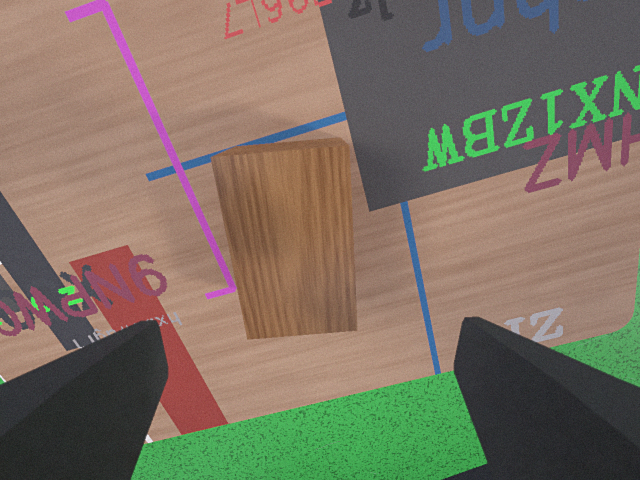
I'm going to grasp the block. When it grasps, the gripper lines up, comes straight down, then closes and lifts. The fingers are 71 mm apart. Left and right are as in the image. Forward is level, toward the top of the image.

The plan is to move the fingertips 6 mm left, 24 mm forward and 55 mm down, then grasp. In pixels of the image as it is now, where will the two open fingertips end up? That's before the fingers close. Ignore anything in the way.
[198, 195] and [389, 194]

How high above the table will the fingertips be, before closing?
19 mm

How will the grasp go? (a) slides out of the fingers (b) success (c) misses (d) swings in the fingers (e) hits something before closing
b
